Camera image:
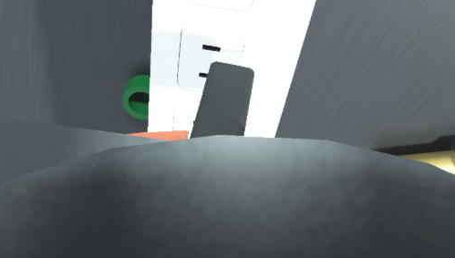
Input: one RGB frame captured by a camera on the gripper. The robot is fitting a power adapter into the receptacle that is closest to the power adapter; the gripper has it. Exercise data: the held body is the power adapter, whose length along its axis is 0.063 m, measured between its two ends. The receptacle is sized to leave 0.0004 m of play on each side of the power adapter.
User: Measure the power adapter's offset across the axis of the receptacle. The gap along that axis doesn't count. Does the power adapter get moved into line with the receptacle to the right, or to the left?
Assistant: left
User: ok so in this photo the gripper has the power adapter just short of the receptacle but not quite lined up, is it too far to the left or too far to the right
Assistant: too far to the right
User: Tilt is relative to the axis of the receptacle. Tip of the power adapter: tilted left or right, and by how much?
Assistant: Right by 4.5°
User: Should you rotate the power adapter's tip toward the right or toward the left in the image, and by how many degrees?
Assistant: Toward the left, 4.5°
